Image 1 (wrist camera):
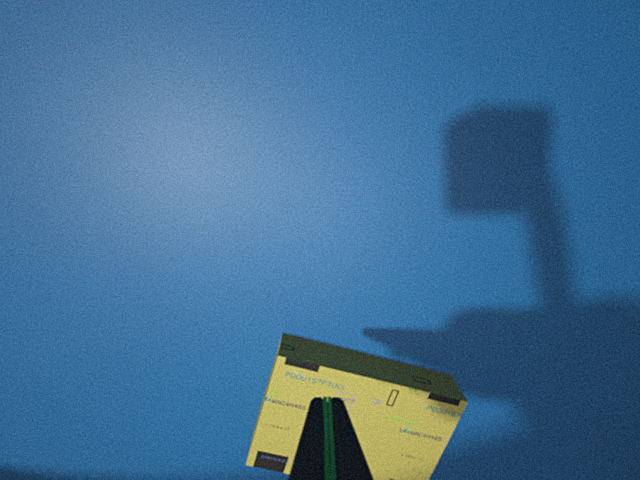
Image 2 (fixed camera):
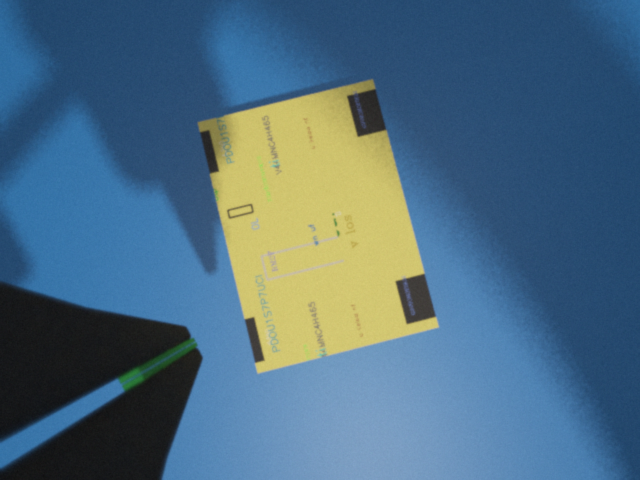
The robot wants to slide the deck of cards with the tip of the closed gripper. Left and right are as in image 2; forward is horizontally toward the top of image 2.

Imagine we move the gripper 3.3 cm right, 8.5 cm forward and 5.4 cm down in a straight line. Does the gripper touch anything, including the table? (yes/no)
yes
